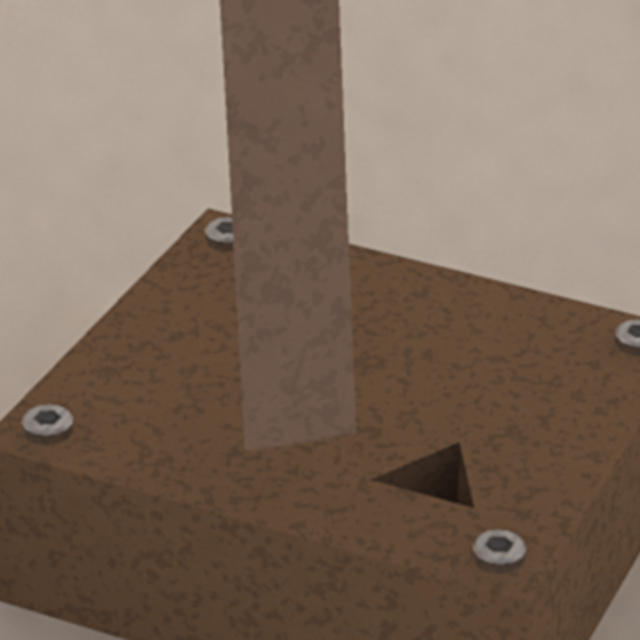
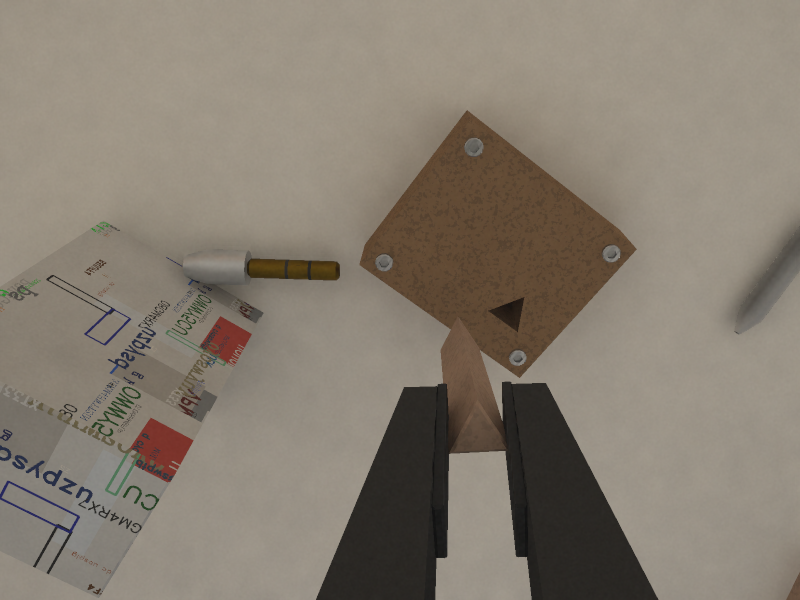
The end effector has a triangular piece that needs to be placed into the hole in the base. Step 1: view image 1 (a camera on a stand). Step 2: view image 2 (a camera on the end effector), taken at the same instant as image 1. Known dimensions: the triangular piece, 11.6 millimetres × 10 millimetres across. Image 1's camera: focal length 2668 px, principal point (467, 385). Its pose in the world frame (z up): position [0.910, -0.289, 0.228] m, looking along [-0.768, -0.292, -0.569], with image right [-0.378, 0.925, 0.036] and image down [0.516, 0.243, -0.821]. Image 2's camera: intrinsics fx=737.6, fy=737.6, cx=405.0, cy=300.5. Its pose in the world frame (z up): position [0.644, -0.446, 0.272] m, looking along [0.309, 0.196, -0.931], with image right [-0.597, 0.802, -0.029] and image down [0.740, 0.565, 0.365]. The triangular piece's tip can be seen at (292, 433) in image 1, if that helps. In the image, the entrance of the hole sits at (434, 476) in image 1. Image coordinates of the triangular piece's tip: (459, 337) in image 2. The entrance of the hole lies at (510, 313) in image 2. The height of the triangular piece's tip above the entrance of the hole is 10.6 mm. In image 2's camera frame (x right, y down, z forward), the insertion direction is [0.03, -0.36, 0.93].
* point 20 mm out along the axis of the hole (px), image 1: (440, 318)
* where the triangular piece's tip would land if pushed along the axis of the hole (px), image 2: (457, 323)

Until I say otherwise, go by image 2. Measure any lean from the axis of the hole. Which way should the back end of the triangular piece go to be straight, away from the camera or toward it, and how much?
Away from the camera, 12 degrees.

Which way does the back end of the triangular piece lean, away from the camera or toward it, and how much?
Toward the camera, 12 degrees.

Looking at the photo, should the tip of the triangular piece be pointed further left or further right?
It should be pointed further right.

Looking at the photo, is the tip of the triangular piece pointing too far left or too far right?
It's pointing too far left.
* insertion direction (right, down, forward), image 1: [-0.04, 0.82, 0.57]
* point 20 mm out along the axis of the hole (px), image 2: (517, 340)

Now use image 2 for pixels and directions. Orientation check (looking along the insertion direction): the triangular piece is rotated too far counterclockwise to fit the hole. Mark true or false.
True

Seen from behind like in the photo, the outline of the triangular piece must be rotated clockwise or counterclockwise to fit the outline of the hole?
clockwise
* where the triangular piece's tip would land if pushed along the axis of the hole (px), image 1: (292, 515)

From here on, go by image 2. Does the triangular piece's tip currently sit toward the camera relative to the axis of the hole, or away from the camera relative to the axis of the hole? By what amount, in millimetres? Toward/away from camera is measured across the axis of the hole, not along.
away, 0.3 mm

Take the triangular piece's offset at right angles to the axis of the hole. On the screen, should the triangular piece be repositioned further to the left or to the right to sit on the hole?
It should be repositioned further to the right.

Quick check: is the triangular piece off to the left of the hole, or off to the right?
It's off to the left.
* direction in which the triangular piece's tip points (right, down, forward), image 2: [0.03, -0.16, 0.99]
